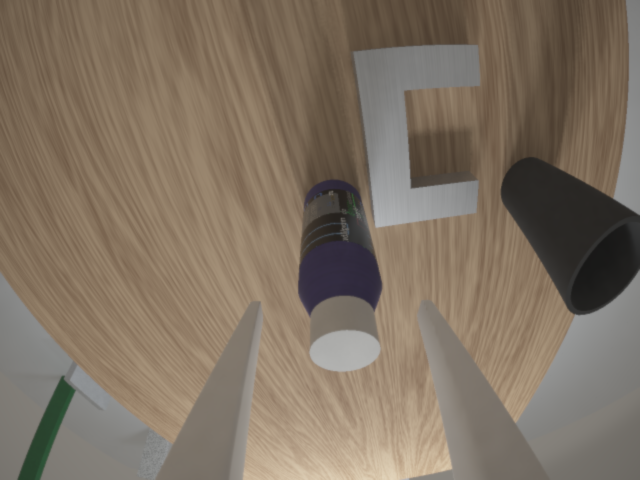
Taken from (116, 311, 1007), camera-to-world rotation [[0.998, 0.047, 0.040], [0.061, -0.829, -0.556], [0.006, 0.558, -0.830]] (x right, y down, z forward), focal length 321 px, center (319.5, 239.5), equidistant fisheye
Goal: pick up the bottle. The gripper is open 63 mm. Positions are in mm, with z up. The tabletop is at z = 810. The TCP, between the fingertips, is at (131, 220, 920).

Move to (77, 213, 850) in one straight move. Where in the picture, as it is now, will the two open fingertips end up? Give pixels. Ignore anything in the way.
(190, 225) and (294, 225)

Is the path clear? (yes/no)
no
